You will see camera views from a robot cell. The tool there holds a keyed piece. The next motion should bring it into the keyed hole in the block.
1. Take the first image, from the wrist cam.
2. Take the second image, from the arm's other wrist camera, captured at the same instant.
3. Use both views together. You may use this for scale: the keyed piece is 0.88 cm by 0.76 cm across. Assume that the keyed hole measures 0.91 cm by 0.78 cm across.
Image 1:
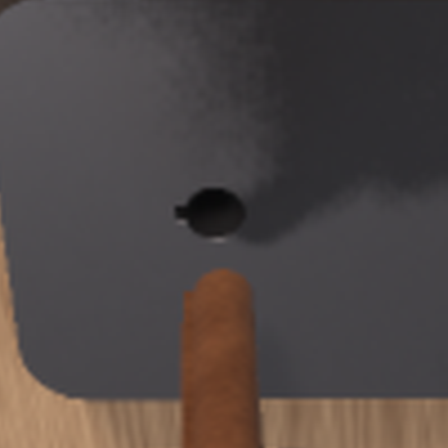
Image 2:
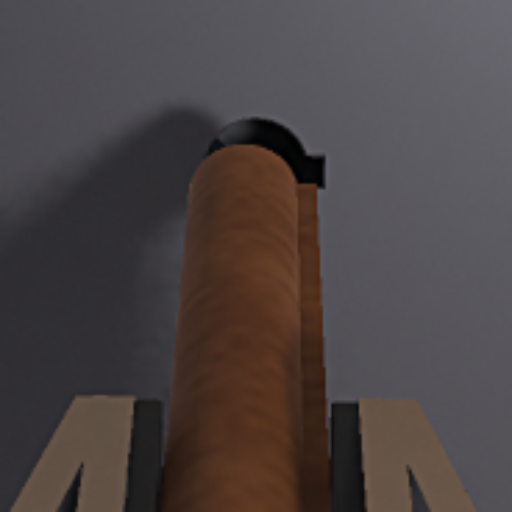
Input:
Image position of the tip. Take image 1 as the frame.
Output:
(223, 295)
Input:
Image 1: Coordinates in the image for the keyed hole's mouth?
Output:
(214, 214)
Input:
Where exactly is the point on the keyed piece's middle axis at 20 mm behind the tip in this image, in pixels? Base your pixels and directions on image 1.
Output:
(225, 374)
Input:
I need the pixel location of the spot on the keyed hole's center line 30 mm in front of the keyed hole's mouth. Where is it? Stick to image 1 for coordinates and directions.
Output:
(217, 356)
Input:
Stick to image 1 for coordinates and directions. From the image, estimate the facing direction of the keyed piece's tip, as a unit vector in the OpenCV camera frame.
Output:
[-0.08, -0.60, 0.79]
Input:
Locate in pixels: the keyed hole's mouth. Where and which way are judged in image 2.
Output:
(255, 170)
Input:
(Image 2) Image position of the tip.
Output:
(243, 193)
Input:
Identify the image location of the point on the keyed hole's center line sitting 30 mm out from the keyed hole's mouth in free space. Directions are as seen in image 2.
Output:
(255, 280)
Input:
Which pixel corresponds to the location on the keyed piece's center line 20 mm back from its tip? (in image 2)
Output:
(239, 325)
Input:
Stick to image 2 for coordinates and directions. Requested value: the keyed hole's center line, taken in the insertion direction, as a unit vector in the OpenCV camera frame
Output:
[-0.02, -0.02, 1.00]
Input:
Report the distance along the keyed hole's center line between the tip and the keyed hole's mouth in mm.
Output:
15.2 mm
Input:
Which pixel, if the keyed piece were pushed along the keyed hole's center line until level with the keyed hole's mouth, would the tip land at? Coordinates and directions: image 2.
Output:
(244, 145)
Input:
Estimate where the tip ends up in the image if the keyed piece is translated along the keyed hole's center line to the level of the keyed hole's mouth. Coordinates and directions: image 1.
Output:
(221, 226)
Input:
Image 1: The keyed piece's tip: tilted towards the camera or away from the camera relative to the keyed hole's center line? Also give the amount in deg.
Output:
9.5° away
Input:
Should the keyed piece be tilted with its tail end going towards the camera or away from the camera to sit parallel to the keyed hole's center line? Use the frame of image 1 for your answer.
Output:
Away
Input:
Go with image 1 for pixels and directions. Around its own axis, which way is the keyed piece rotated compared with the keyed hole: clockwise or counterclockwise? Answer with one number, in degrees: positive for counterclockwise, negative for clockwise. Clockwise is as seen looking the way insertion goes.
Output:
0.0
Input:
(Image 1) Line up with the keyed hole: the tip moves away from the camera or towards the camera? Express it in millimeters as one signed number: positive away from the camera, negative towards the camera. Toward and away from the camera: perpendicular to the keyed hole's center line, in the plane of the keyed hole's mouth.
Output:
-1.9
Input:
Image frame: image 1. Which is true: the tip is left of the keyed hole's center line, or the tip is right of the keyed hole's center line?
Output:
Right
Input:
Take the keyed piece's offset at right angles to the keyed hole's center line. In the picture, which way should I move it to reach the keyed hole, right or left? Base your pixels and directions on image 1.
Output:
left
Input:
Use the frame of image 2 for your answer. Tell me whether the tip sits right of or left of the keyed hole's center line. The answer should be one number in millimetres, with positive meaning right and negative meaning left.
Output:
-0.8
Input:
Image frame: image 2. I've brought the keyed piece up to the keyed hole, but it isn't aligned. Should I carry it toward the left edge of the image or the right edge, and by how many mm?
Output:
The right edge, 0.8 mm
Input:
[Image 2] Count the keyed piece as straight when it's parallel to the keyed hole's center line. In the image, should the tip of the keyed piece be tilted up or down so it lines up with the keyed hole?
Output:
down
